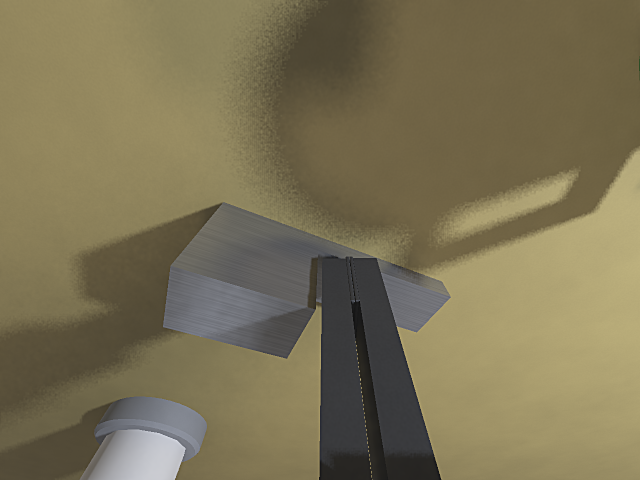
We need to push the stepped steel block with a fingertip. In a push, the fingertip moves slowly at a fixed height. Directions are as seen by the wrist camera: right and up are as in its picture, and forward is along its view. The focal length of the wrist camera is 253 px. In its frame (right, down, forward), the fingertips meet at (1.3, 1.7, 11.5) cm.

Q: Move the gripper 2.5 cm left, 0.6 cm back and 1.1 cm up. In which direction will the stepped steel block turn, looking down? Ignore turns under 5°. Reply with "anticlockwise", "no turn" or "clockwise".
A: anticlockwise
